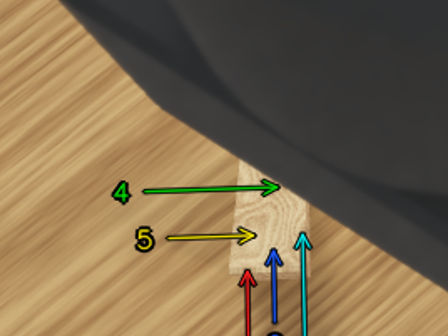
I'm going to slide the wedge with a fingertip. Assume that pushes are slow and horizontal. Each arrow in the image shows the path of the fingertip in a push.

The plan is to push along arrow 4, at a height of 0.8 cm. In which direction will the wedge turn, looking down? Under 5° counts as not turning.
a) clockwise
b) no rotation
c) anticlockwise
a
